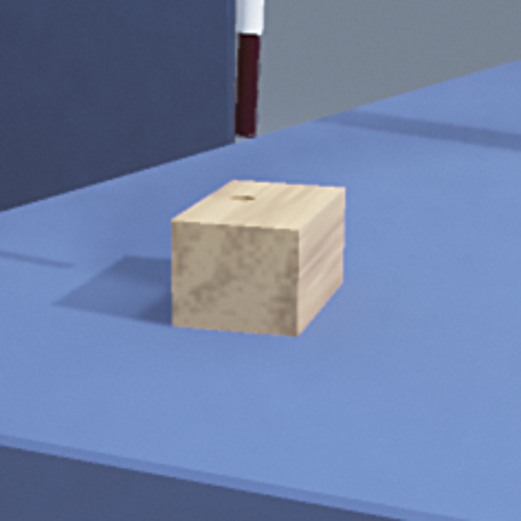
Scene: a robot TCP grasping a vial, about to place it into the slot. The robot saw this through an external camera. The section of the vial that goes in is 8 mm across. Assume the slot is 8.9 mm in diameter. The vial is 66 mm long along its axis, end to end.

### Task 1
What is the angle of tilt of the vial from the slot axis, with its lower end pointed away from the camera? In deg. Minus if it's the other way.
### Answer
-2

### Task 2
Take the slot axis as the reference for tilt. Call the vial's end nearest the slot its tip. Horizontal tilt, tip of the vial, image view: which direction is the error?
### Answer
Left

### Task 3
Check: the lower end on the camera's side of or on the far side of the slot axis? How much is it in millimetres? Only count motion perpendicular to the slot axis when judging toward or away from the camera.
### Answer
Can't tell exactly from this view: probably between 5 mm to the camera's side and 11 mm to the far side. A closer look or another angle would help.
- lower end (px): [244, 136]
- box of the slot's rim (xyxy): [229, 195, 255, 200]
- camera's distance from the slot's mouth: 48.9 cm
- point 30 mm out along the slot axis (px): [242, 105]
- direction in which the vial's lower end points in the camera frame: [-0.07, 0.94, 0.33]

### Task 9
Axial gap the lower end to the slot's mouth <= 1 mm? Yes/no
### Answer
no
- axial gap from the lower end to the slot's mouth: 20 mm
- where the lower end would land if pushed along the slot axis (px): [244, 198]
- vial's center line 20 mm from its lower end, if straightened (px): [245, 73]
